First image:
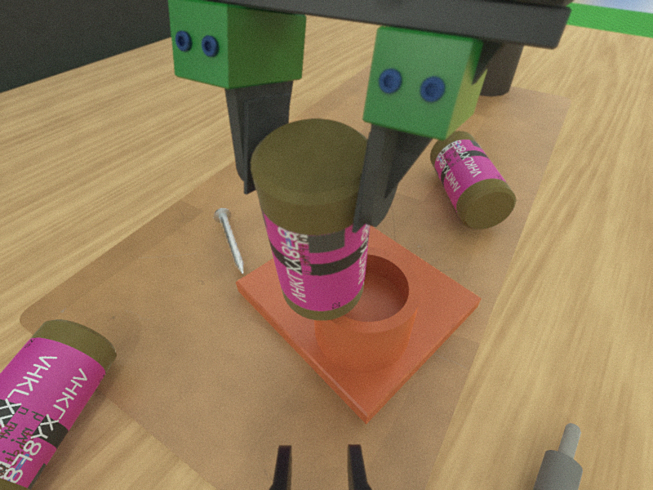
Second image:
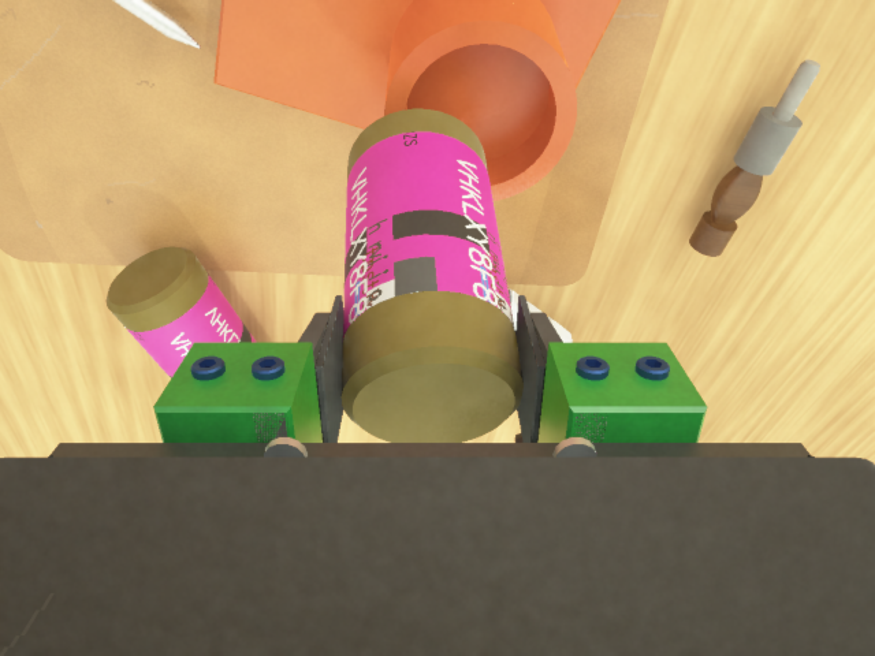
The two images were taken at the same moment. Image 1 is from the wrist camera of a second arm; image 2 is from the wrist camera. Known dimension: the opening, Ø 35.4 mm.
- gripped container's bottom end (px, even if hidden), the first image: [322, 285]
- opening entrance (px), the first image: [365, 285]
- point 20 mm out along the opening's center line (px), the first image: [369, 252]
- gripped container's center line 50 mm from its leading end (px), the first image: [316, 201]
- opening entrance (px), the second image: [480, 121]
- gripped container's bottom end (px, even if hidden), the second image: [416, 164]
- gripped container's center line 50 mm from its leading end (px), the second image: [428, 327]
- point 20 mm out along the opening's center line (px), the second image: [485, 166]
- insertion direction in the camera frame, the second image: [0.00, -0.72, 0.69]
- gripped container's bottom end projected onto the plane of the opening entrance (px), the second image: [416, 159]
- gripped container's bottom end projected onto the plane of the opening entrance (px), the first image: [322, 288]
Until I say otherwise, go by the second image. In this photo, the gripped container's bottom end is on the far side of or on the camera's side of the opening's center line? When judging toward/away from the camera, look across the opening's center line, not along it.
far side
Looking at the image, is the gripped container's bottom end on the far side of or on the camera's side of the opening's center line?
far side
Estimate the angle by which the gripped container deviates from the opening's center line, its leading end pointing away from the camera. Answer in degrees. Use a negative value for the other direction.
-8
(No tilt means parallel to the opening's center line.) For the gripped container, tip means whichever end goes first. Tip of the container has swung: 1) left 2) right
1
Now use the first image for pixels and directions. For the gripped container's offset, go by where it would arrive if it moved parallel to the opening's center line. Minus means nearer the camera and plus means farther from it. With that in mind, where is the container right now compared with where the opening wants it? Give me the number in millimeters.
-3 mm
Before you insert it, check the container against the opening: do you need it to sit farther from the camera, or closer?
Farther
